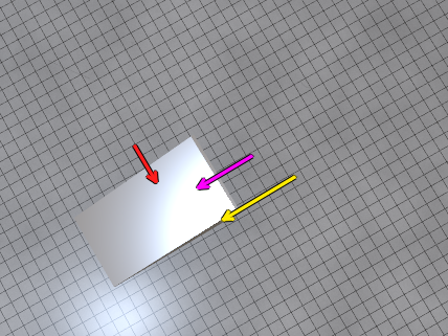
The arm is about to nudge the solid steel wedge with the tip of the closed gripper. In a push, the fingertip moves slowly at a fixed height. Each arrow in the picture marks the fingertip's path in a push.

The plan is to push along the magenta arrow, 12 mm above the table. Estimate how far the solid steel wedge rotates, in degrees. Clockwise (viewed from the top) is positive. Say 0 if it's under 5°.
0
